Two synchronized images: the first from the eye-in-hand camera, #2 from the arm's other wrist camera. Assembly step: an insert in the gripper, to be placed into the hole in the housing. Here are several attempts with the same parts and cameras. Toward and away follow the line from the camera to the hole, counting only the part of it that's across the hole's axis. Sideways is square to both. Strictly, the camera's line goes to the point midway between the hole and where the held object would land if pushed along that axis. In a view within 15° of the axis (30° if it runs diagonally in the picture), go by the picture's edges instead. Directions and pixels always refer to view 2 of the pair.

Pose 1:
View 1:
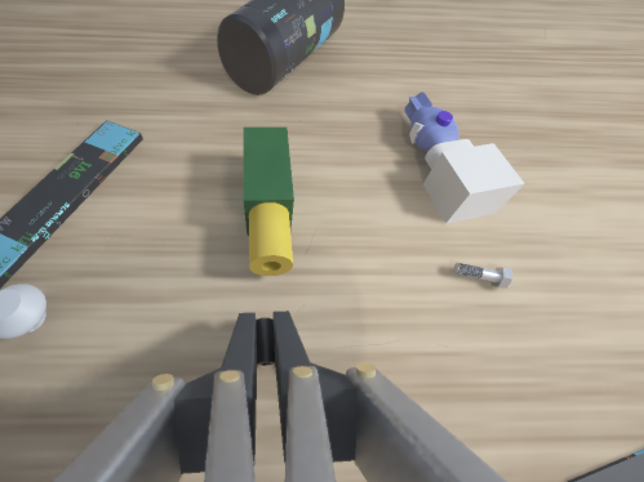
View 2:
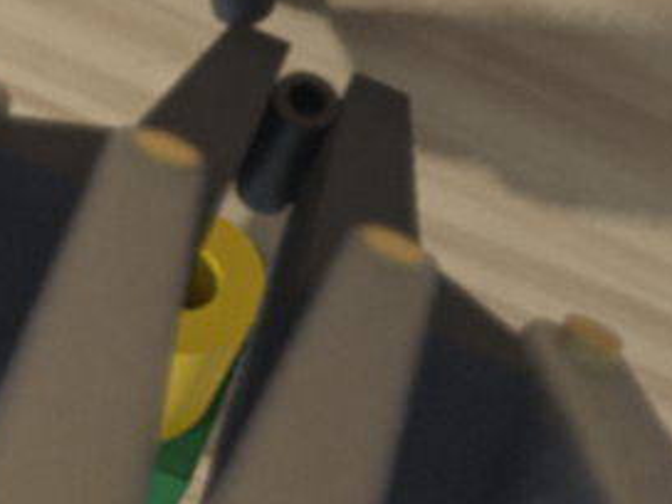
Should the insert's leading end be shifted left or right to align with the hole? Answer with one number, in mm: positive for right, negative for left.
-3.8
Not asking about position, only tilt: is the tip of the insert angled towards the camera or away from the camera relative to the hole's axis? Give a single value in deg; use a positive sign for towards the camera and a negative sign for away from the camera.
0.0

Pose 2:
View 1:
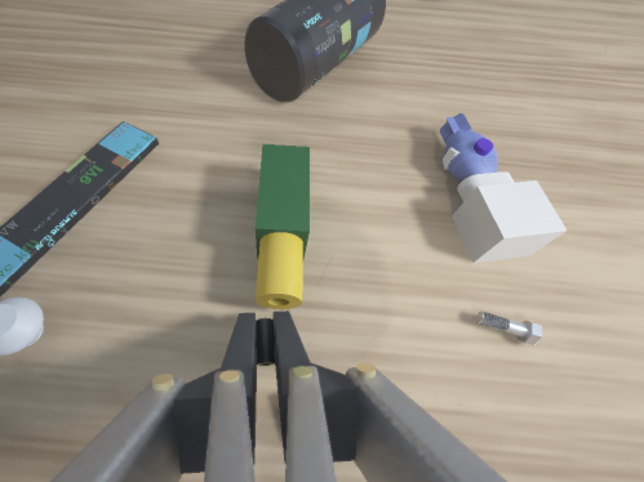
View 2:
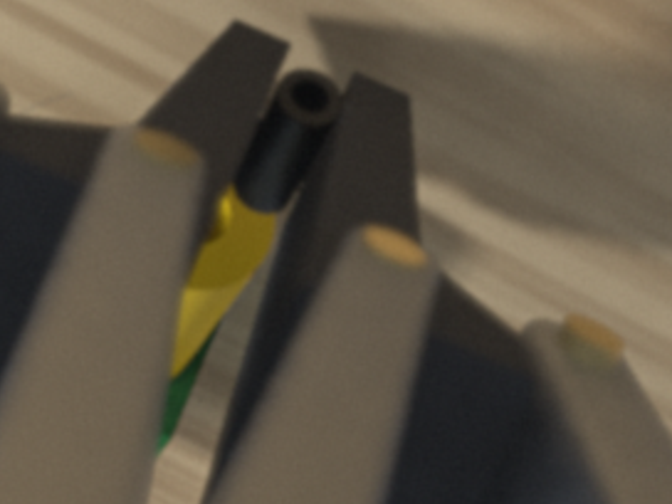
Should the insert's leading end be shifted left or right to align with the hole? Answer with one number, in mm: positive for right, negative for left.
-4.9
